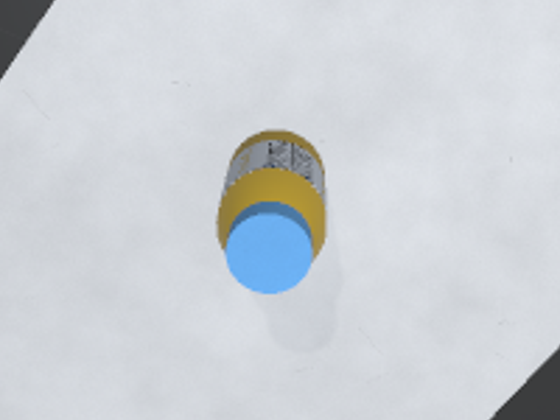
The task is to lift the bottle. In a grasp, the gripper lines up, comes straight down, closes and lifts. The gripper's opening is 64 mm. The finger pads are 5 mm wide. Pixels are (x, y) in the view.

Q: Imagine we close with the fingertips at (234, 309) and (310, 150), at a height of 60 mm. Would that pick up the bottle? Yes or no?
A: Yes
